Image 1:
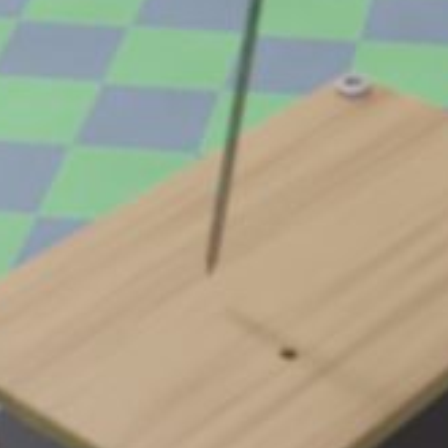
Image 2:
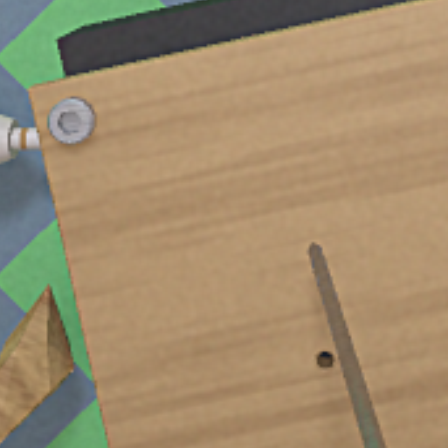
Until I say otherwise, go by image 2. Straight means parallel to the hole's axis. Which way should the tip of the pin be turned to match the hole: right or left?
Right

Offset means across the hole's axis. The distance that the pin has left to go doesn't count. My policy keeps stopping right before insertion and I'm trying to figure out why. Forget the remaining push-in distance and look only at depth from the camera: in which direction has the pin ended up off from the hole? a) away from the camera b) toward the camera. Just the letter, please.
b

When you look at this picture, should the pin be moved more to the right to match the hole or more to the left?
right

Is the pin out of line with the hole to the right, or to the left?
left
